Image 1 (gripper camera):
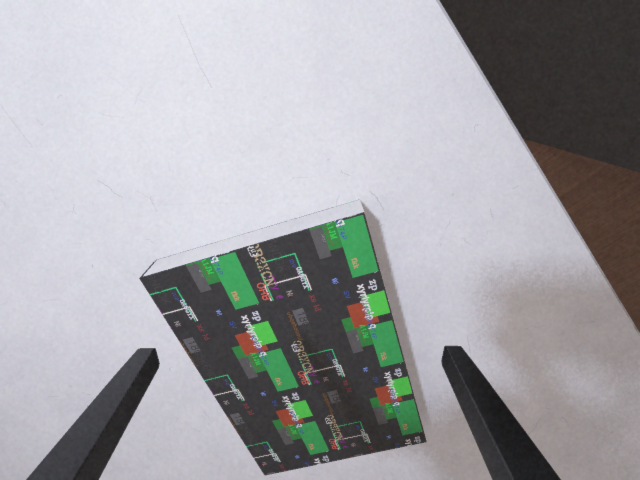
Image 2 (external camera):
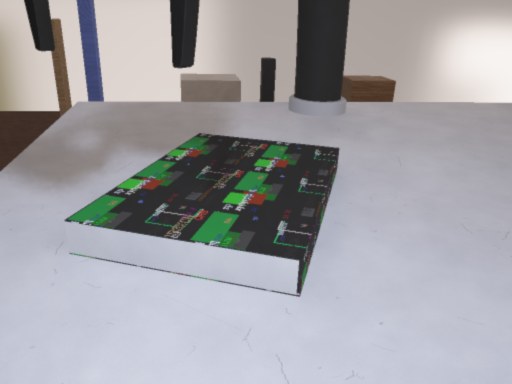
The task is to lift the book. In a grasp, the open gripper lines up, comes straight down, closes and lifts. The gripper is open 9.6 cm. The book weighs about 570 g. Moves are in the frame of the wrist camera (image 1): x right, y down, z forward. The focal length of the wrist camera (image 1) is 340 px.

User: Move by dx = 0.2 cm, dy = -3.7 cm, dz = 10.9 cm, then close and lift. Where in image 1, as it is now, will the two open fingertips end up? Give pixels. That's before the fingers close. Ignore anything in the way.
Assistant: [240, 243] and [386, 242]

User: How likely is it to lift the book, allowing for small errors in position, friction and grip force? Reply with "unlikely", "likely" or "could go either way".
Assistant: unlikely

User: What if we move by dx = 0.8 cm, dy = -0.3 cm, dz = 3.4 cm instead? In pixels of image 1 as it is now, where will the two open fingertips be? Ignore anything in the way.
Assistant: [213, 322] and [433, 320]

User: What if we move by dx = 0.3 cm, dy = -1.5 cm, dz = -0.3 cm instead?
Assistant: [163, 313] and [455, 311]

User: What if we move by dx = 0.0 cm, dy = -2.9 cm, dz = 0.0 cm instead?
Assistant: [157, 269] and [442, 267]

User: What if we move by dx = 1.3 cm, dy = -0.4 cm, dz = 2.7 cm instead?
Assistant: [220, 323] and [451, 322]

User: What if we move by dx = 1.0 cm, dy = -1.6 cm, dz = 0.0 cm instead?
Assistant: [188, 309] and [472, 307]

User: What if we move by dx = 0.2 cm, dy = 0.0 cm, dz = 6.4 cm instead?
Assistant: [220, 314] and [403, 313]

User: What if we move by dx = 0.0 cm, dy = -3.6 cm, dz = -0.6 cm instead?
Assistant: [149, 249] and [449, 248]
